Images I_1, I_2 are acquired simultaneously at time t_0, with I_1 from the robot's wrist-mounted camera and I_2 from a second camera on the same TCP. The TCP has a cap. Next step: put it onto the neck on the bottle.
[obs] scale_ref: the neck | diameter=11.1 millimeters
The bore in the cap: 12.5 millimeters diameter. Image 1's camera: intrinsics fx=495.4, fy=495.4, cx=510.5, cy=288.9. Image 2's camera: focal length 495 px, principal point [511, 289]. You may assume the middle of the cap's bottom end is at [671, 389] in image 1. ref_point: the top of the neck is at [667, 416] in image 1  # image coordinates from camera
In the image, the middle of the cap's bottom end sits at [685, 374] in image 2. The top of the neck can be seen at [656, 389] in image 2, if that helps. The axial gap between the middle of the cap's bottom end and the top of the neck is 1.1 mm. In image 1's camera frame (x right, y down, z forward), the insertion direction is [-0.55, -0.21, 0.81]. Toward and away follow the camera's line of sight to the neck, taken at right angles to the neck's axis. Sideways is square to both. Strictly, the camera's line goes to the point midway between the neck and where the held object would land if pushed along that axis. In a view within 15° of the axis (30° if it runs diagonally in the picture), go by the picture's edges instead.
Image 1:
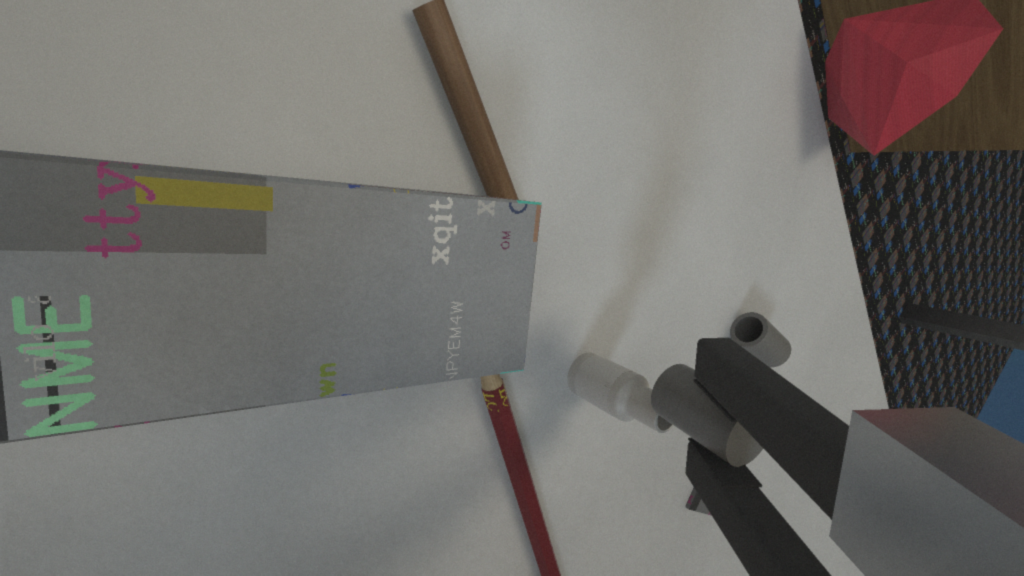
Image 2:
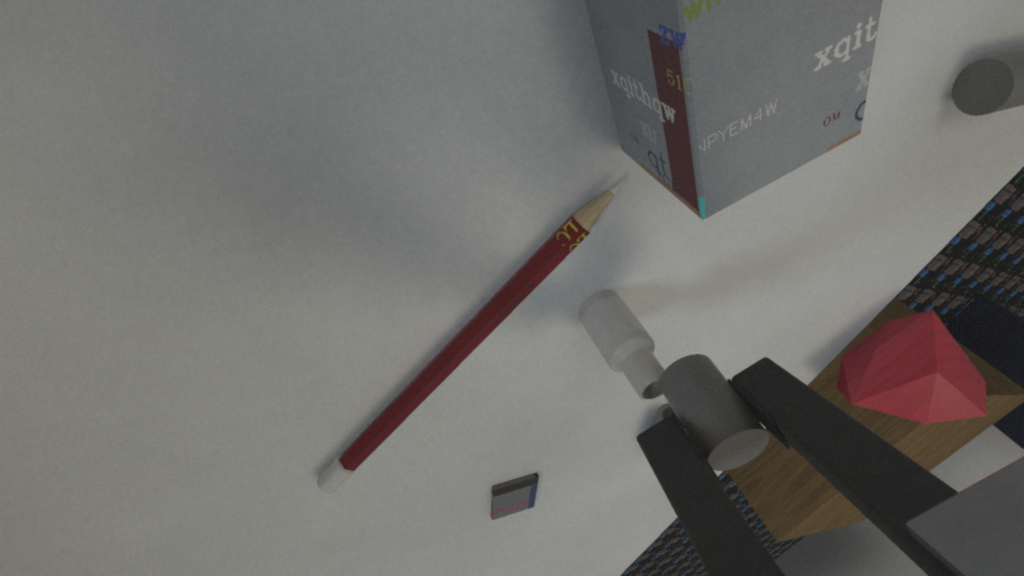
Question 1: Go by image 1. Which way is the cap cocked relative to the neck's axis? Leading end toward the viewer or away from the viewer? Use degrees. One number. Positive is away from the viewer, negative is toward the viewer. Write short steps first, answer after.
If it were straight, the cap would be seen about 56° from end-on
It's seen about 53° from end-on
Its rear end leans 56 - 53 = 3° toward the viewer, so its leading end points away from the viewer
Answer: +3

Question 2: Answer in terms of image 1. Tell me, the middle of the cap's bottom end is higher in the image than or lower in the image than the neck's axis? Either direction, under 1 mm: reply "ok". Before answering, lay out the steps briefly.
Leading end at [671, 389], neck at [667, 416]
Gap along the axis ≈ 1.1 mm
Pushed straight on, it lands at [669, 388]
Its miss has a component of 26.1 px toward the top of the picture
Scale that way ≈ 3.31 px/mm
Offset = 26.1 / 3.31 = 7.9 mm
Answer: higher

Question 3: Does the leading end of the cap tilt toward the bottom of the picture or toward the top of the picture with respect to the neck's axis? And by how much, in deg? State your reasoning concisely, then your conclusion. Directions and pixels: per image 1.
Leading end at [671, 389]
20 mm back along its center line: [727, 423]
If it were straight, that would be at [732, 417]
The difference has a component of 7.5 px toward the bottom of the picture
At about 3.77 px/mm, that's 7.5 / 3.77 = 2.0 mm
Its rear end leans asin(2.0 / 20) = 6° that way, so its leading end points toward the top of the picture
Answer: 6° up

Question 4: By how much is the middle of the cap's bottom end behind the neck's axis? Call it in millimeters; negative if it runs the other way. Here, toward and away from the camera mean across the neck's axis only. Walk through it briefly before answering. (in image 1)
Image 1: leading end at [671, 389], neck at [667, 416]
Image 2: leading end at [685, 374], neck at [656, 389]
Let g be the gap along the axis, d the offset away from image 1's camera, and s the offset downward in image 1
s ≈ -7.9 mm
In image 1 it looks -2.1 mm out along the axis: 0.84 g + 0.54 d + 0.02 s = -2.1
In image 2 it looks 9.5 mm across the axis (right is positive): -0.55 d - 0.83 s = 9.5
Solving: g = 1.1 mm, d = -5.4 mm
Answer: -5.4
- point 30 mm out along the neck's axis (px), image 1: [761, 465]
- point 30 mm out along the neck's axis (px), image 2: [718, 478]
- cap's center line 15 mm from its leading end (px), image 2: [712, 414]
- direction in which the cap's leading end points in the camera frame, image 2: [-0.23, -0.59, 0.77]
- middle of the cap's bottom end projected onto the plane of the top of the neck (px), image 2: [683, 371]

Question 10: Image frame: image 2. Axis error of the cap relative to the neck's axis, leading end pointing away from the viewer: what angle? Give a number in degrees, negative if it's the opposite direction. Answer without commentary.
+6

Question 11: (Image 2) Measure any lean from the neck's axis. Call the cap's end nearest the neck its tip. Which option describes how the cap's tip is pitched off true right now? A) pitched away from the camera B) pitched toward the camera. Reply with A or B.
A

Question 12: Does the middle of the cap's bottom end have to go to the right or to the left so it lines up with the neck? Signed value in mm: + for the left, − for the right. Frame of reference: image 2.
+9.5

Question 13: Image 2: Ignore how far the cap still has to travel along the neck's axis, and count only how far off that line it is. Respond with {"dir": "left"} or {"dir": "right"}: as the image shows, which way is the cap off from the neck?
{"dir": "right"}
